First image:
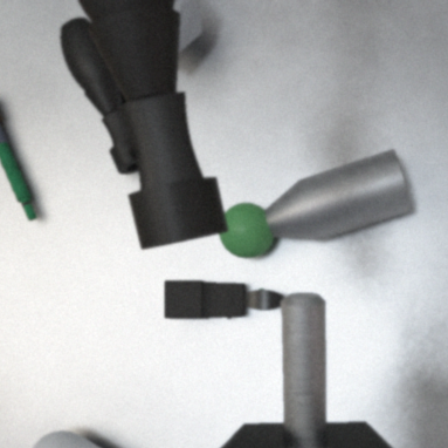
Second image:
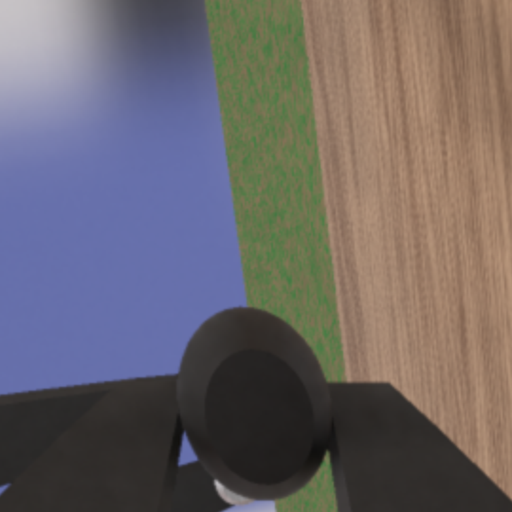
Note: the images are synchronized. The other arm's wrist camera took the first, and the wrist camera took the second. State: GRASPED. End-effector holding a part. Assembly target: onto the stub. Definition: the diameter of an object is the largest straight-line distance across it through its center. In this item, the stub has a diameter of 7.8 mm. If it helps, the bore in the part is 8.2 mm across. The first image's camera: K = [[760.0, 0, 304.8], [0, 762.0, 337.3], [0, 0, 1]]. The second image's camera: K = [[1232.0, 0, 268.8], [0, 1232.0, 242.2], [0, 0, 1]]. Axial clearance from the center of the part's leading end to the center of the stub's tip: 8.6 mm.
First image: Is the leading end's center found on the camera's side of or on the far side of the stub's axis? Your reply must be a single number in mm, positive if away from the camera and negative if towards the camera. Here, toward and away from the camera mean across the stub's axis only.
8.1
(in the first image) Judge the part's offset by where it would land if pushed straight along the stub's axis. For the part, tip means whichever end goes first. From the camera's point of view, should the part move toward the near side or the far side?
Toward the near side.
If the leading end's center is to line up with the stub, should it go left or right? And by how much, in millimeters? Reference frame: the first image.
right, 20.2 mm
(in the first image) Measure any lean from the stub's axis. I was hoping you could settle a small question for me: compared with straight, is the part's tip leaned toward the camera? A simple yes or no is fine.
Yes
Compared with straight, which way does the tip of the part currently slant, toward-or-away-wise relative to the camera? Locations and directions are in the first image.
Toward the camera
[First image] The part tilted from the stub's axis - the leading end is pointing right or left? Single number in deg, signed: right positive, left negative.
11
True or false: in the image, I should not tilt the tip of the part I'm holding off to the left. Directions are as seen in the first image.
False
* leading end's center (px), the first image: (185, 241)
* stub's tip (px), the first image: (303, 294)
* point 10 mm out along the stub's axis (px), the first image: (302, 236)
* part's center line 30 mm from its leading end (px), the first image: (145, 67)
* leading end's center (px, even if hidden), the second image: (241, 366)
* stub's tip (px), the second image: (240, 484)
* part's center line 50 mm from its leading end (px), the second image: (253, 398)
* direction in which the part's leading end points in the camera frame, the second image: [-0.05, 0.03, 1.00]
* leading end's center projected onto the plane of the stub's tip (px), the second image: (242, 350)
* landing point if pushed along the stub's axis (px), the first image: (187, 289)
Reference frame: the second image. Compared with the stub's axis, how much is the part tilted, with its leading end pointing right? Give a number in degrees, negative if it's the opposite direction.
-2
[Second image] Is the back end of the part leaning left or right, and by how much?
Right, 2°
